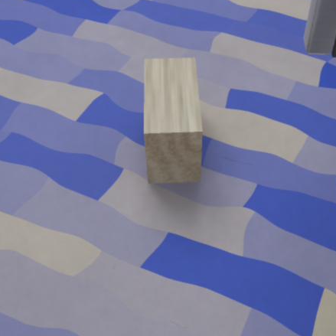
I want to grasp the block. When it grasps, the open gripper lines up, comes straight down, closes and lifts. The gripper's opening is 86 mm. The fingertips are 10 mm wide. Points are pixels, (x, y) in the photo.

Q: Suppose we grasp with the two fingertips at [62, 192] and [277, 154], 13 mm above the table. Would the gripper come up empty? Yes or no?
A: Yes
